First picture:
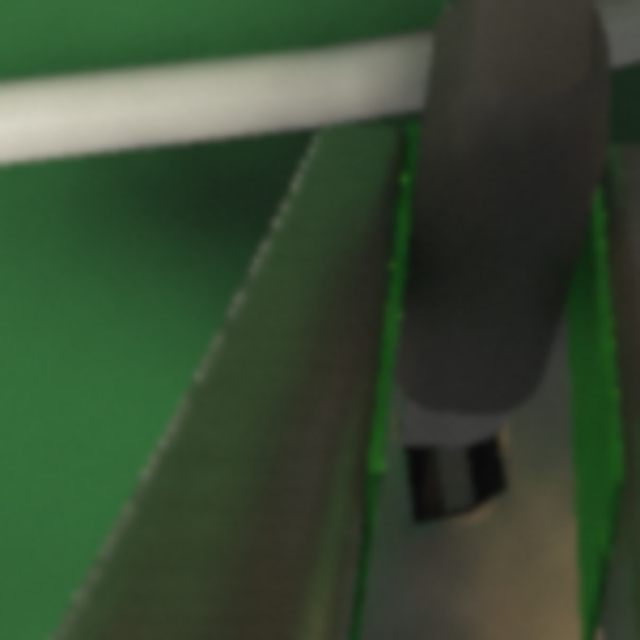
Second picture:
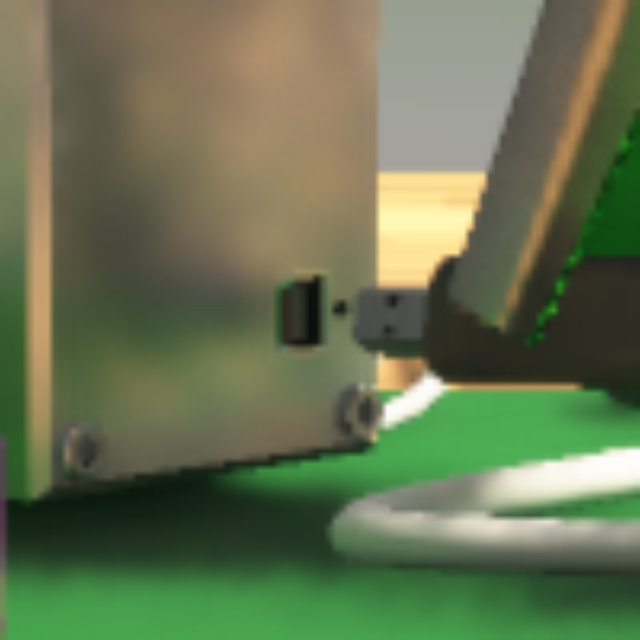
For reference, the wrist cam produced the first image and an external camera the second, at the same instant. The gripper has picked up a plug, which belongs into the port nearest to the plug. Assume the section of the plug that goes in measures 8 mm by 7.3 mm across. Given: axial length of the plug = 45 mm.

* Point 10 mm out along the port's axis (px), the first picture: [468, 394]
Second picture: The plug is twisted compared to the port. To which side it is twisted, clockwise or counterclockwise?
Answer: Clockwise
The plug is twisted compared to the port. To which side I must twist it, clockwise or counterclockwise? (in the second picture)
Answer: Counterclockwise
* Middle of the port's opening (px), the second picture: [301, 313]
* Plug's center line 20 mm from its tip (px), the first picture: [485, 252]
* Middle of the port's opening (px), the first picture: [454, 461]
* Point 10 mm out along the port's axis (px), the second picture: [364, 319]
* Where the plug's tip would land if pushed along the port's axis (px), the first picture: [442, 463]
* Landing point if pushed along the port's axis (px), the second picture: [306, 313]
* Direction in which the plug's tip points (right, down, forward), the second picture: [-0.64, -0.07, 0.76]
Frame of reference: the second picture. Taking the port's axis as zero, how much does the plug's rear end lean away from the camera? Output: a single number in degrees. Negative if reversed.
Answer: 0
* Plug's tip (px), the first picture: [455, 392]
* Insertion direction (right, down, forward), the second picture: [-0.63, -0.13, 0.76]
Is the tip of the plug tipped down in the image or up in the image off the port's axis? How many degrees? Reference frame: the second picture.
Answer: 4° down
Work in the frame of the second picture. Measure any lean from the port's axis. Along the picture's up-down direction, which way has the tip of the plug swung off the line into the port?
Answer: Downward
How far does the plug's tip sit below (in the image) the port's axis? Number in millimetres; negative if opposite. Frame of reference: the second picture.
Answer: -0.1
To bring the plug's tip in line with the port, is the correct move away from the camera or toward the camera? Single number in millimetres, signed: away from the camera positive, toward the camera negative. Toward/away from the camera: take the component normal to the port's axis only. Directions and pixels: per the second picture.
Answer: -1.0
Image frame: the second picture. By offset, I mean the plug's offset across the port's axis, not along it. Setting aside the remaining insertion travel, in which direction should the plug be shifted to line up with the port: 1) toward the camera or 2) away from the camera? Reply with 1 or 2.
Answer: 1
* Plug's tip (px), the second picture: [374, 319]
